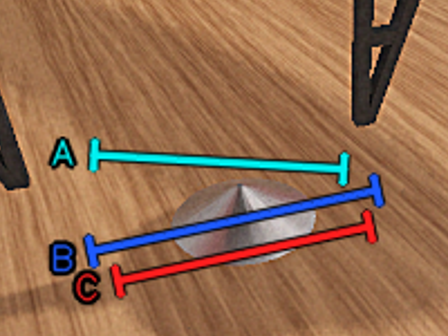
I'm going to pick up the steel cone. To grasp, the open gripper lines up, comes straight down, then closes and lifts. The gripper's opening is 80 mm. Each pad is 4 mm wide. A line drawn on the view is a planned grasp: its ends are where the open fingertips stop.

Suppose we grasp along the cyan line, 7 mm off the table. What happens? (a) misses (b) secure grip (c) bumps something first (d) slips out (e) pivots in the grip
a
